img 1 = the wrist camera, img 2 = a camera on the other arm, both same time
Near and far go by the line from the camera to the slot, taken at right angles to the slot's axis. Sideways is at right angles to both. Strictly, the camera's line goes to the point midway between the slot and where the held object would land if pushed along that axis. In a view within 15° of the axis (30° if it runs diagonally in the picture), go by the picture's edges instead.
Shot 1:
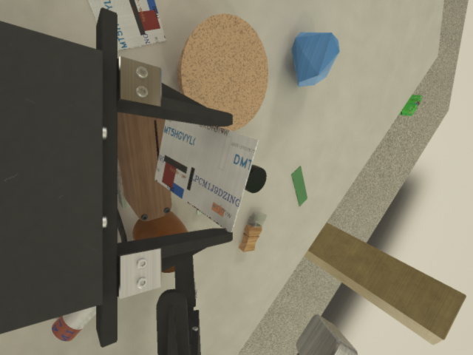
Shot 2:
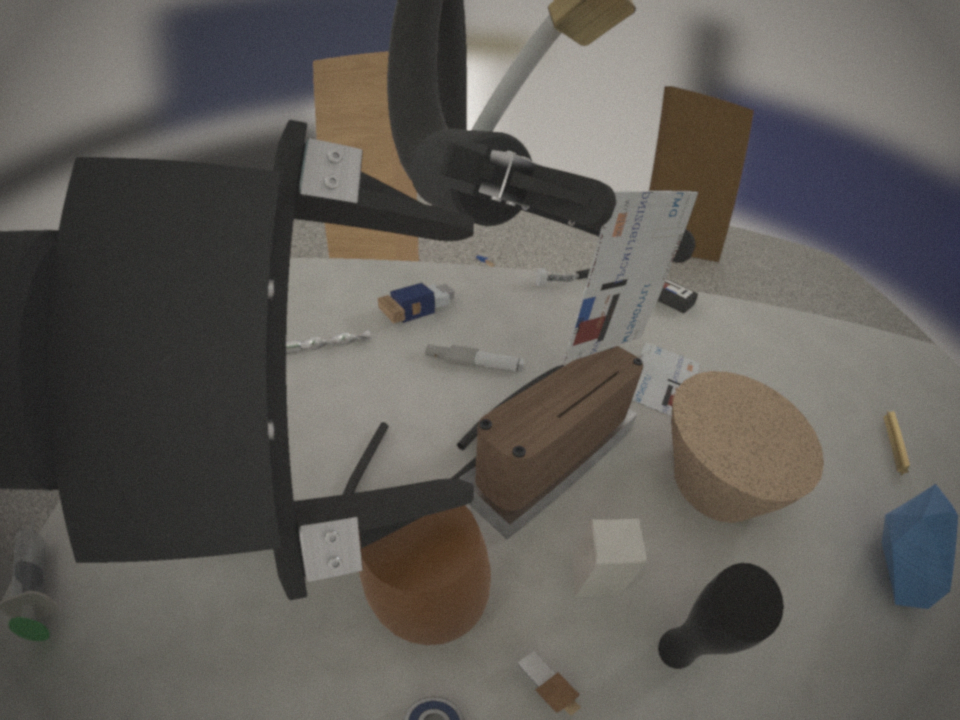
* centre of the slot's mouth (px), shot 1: (158, 153)
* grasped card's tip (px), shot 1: (161, 146)
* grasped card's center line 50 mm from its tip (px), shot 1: (202, 167)
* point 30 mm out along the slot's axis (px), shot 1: (173, 163)
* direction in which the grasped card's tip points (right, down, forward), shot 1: [-0.72, -0.35, 0.60]
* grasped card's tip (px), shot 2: (604, 349)
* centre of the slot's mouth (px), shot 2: (591, 392)
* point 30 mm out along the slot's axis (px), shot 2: (603, 344)
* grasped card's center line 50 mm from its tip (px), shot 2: (635, 266)
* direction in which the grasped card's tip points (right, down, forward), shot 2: [-0.08, 0.71, 0.70]
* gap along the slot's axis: 20 mm
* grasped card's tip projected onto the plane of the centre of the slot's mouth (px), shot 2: (597, 379)
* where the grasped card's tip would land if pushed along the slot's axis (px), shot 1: (151, 140)

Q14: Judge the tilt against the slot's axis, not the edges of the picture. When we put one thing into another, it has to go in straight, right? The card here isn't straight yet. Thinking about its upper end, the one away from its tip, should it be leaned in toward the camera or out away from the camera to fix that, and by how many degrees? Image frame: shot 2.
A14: Out away from the camera, 6 degrees.

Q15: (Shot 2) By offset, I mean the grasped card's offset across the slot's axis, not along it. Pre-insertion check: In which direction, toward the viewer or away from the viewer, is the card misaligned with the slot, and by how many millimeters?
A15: Away from the viewer, 12 mm

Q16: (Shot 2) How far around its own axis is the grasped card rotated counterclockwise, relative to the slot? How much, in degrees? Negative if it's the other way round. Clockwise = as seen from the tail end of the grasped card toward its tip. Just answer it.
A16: -15

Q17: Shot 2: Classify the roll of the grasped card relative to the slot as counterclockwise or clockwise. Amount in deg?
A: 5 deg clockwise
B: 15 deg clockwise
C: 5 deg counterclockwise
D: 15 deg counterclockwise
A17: B

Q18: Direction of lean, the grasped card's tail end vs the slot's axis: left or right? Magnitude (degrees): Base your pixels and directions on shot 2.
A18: right, 5 deg

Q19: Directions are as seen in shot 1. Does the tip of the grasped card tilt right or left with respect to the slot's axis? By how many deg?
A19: left, 7 deg
